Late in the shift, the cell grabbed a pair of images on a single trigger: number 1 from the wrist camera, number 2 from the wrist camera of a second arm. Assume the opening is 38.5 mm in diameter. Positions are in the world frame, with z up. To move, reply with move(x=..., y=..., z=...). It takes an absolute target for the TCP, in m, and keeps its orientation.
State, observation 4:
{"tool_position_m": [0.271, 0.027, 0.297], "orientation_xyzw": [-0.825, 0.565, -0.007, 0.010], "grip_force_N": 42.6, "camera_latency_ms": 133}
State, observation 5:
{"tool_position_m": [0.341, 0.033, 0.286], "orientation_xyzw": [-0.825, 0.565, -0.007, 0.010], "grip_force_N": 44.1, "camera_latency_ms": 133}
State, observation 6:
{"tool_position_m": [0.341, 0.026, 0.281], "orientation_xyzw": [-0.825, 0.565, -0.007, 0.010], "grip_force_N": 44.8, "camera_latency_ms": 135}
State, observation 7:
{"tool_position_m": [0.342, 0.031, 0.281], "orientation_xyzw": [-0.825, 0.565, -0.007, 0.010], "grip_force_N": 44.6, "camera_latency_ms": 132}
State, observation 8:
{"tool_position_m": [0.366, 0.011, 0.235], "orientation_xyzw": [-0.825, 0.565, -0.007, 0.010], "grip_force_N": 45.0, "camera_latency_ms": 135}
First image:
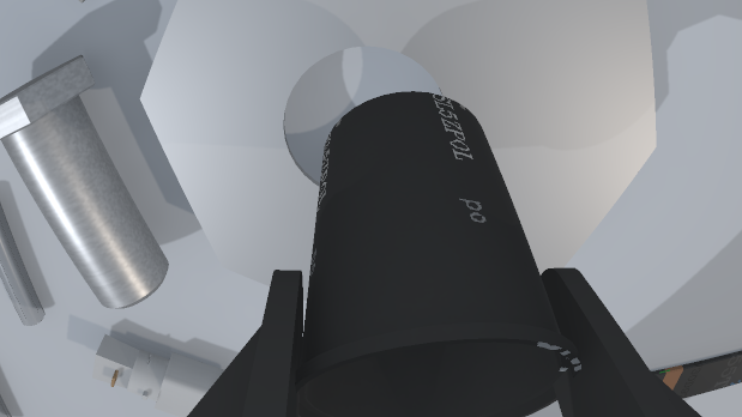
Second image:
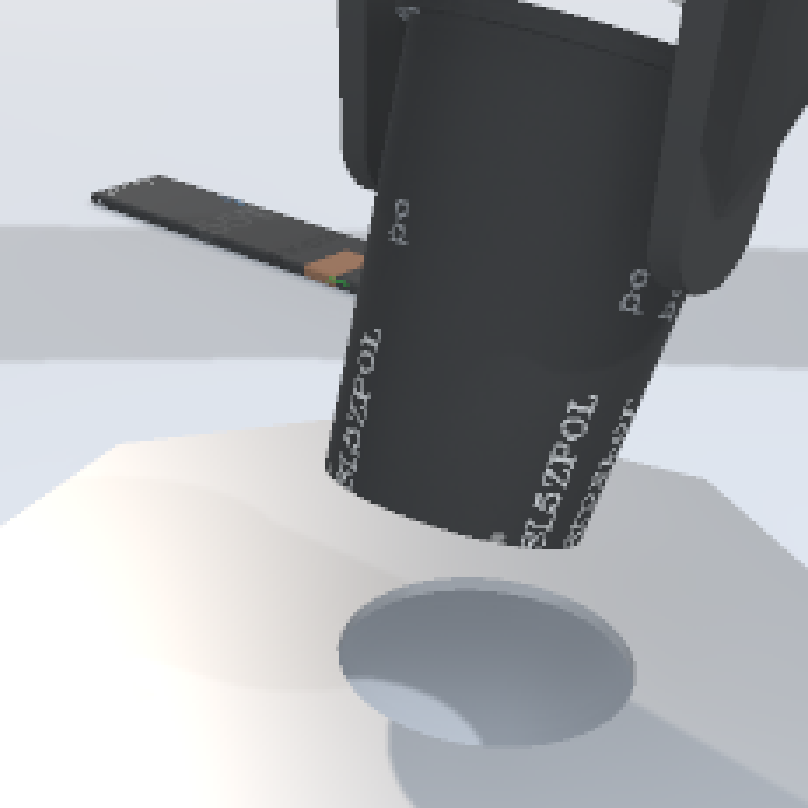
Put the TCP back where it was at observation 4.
move(x=0.271, y=0.027, z=0.297)

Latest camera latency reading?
135 ms

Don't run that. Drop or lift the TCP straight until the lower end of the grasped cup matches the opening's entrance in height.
move(x=0.366, y=0.011, z=0.215)
